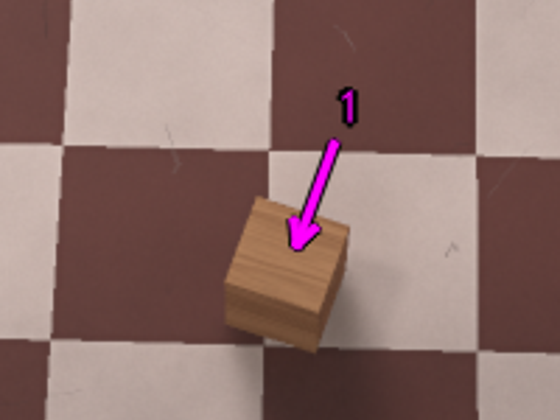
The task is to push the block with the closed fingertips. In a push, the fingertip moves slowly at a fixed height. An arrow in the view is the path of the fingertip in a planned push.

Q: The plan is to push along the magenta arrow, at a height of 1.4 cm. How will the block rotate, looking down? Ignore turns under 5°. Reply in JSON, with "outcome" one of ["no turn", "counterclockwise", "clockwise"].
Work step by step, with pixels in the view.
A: The push goes from [334, 143] to [296, 245].
In the view, it goes mostly down.
The center of mass is at [286, 276].
The push's line passes through the center of mass.
Pushing down, through the center of mass, slides it with almost no turn.
Answer: {"outcome": "no turn"}
